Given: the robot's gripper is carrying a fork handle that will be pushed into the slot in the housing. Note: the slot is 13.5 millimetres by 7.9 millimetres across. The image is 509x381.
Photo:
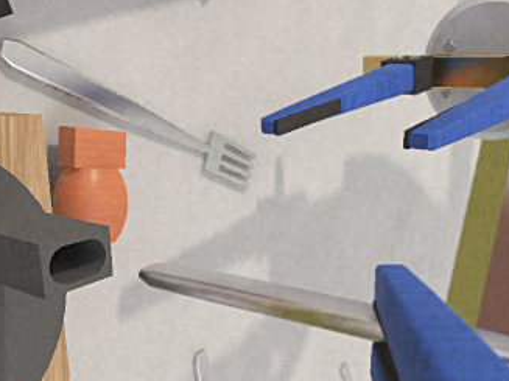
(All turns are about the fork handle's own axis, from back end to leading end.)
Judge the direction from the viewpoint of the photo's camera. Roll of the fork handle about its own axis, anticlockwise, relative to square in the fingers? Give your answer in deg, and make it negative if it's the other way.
0
